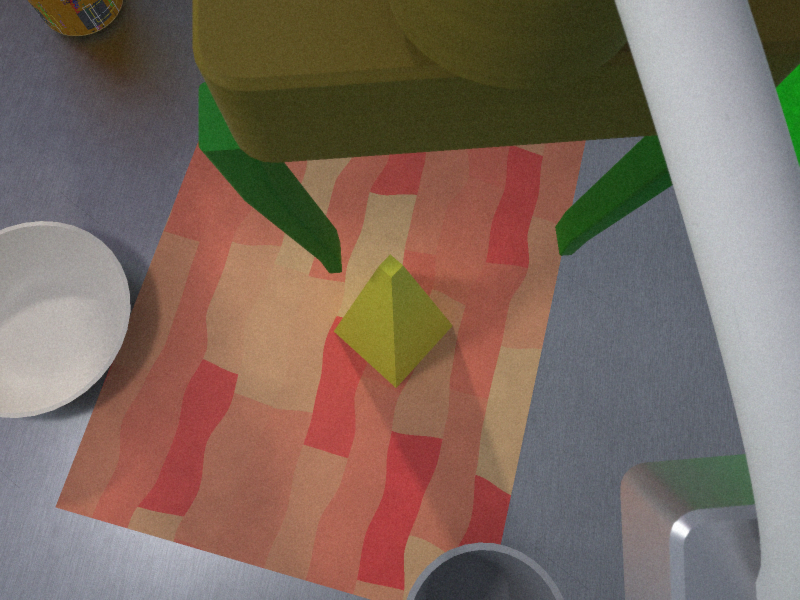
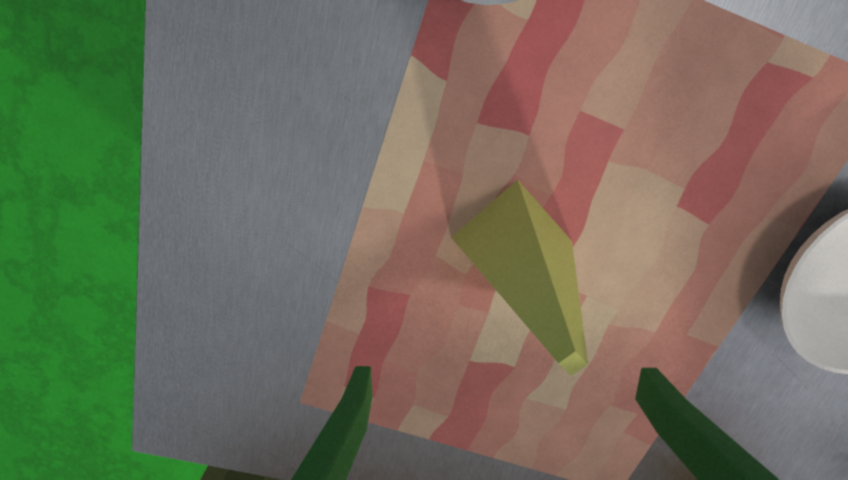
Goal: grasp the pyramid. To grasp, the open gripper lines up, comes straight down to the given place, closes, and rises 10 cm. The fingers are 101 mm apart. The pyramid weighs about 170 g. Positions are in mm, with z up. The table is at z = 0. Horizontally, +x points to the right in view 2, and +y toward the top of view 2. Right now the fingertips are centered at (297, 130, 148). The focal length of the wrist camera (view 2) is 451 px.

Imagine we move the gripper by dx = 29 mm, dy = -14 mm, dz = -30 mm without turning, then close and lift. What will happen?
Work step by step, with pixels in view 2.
Open fingertips: (445, 365) and (669, 366)
Their height above the table: 118 mm
Way in: clear.
The fingers overlap it by 5 mm from their tips.
They only catch its edge, so the first finger pushes it aside.
Answer: A finger catches its edge, and pushes it aside.
